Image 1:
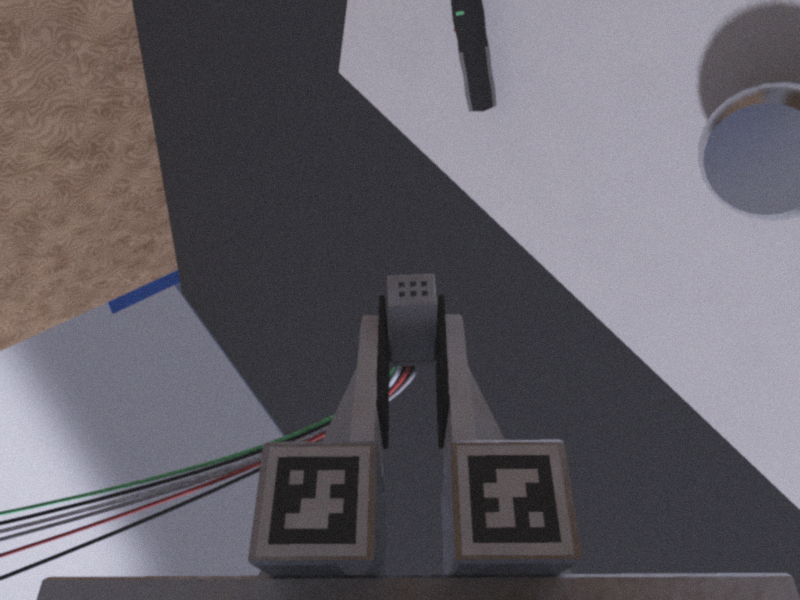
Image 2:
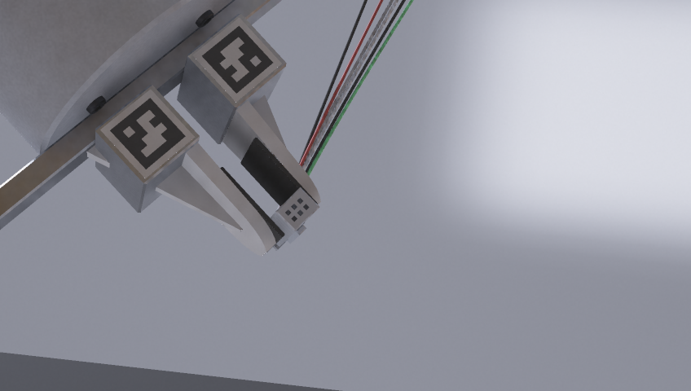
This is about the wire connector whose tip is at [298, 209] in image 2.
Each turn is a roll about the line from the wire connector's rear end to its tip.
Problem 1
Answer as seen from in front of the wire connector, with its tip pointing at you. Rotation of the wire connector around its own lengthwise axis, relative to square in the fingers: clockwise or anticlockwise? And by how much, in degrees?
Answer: Anticlockwise, 2°
